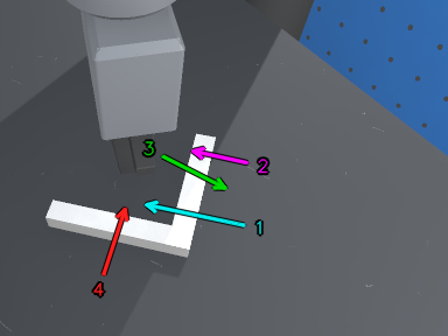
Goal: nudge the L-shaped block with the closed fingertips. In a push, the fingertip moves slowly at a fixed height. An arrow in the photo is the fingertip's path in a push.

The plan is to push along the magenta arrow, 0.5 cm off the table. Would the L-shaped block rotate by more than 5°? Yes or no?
Yes

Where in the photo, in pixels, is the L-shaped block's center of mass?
(154, 207)

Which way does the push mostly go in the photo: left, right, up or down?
left
